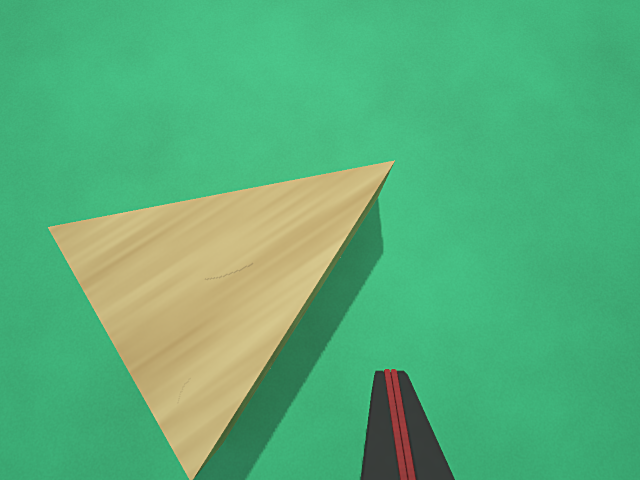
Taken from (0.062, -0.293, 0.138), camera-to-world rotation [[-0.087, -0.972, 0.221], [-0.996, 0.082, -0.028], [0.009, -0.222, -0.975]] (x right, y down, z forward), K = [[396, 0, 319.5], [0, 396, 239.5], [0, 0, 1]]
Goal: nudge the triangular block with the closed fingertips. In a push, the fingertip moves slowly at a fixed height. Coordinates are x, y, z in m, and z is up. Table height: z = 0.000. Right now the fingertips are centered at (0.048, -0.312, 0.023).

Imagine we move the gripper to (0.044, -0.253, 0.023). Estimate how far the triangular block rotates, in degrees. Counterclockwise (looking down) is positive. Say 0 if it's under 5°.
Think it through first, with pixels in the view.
The push goes from (388, 377) to (174, 413).
In the view, it goes mostly left.
The center of mass is at (228, 286). Projected to the push's height, it's at (222, 283).
The push's line passes below the center of mass.
Pushing left, below the center of mass, turns it clockwise.
Answer: -22

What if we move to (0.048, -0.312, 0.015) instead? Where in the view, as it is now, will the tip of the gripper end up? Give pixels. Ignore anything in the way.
(383, 374)
